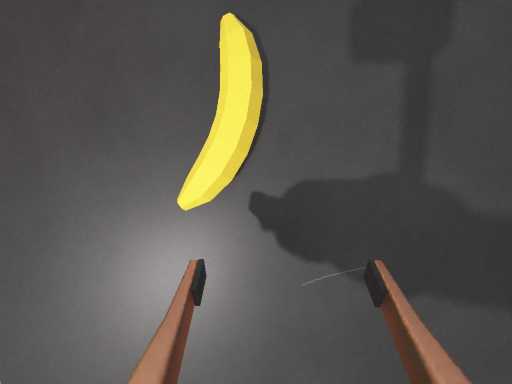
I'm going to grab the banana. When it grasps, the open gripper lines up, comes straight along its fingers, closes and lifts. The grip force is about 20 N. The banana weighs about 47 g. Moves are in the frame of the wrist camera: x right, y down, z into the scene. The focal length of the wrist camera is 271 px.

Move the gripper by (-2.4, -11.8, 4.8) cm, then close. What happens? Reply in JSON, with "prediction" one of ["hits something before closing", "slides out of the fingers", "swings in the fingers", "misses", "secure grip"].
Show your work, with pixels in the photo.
Open fingertips: (181, 62) and (296, 60)
Their height above the table: 1.0 cm
Way in: clear.
The fingers overlap it by 1.8 cm from their tips.
Width at the pads: 2.6 cm
Once gripped, the pads press on it head-on.
Weight: about 47 g
Center of mass: (228, 117)
The pads can hold that.
Answer: {"prediction": "secure grip"}

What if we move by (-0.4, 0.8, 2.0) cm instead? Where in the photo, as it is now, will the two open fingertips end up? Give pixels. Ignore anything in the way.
(205, 272) and (342, 273)

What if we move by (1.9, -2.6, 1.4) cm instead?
(246, 209) and (391, 208)

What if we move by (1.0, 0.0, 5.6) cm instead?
(235, 244) and (346, 244)
